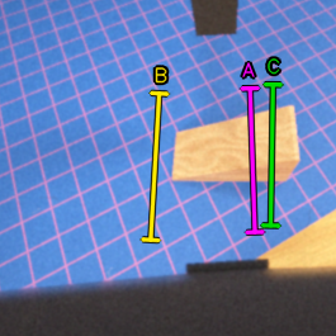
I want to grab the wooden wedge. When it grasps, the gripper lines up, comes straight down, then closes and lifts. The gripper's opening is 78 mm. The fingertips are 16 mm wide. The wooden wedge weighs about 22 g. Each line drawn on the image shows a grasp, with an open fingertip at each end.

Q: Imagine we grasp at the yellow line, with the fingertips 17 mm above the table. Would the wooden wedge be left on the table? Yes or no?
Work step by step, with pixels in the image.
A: Open fingertips: (159, 93) and (150, 239)
Way in: clear.
Between the pads: nothing. They close 13 mm short of it.
Answer: Yes
